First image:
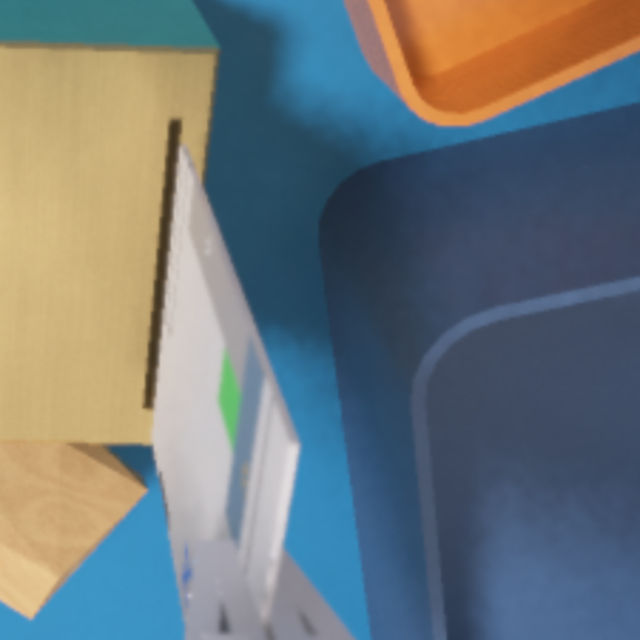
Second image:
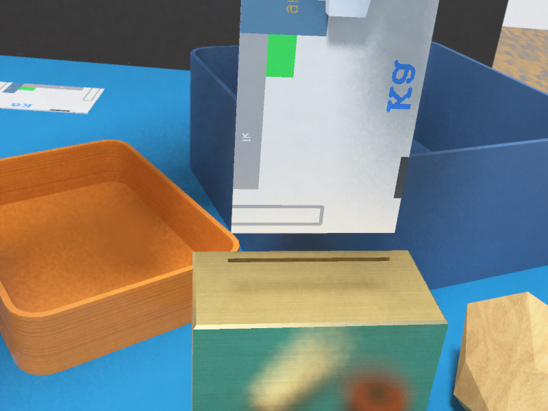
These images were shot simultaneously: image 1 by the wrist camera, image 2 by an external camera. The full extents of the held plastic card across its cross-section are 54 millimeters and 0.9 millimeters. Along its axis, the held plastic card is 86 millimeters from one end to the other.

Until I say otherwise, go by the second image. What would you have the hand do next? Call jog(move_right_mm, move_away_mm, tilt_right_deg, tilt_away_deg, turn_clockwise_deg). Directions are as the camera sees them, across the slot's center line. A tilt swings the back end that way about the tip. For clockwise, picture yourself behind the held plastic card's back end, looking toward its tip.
jog(0.0, 0.0, 0, 0, 0)
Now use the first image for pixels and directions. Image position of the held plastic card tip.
(167, 300)
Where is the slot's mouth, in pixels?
(161, 273)
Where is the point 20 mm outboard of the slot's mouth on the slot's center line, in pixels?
(174, 325)
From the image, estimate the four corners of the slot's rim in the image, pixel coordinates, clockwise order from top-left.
(168, 119), (182, 119), (154, 408), (142, 408)
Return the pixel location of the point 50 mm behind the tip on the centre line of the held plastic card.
(209, 468)
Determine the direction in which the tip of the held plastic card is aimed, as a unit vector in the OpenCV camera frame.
[-0.01, -0.48, 0.87]
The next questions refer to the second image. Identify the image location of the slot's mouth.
(310, 259)
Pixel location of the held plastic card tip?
(314, 232)
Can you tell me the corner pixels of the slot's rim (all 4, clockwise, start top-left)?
(228, 258), (389, 257), (391, 261), (228, 262)
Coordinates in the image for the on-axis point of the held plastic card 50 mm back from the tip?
(331, 84)
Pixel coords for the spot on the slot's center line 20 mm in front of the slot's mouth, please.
(317, 207)
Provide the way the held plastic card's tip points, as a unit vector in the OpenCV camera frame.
[-0.07, 0.87, 0.49]
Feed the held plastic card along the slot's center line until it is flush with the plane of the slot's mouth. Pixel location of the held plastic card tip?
(310, 259)
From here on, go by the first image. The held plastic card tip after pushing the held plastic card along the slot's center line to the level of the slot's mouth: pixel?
(161, 273)
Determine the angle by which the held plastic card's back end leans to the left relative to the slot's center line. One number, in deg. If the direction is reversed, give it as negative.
0
